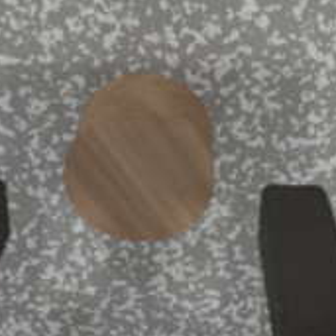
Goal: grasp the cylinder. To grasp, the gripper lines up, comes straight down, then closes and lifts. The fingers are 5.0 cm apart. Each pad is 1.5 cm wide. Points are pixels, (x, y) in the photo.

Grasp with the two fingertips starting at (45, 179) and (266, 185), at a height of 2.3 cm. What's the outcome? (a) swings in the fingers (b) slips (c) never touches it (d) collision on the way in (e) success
c
